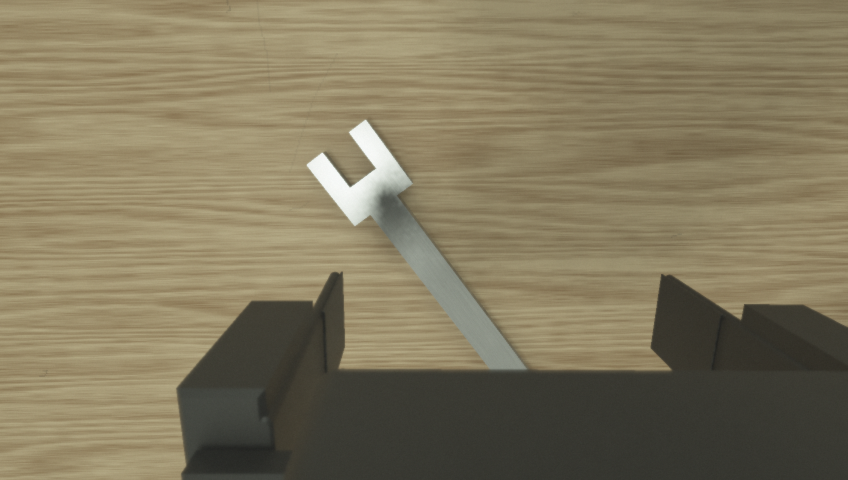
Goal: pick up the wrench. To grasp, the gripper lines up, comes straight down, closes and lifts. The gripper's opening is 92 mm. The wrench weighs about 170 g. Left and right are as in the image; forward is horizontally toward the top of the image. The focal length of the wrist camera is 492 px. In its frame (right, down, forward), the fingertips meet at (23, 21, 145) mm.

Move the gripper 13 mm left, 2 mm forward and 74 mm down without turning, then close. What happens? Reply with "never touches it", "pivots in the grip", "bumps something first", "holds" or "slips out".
holds

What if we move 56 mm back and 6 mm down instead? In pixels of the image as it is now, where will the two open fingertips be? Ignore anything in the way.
(353, 458) and (627, 458)

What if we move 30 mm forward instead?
(339, 207) and (668, 211)

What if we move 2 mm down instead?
(345, 308) and (652, 310)
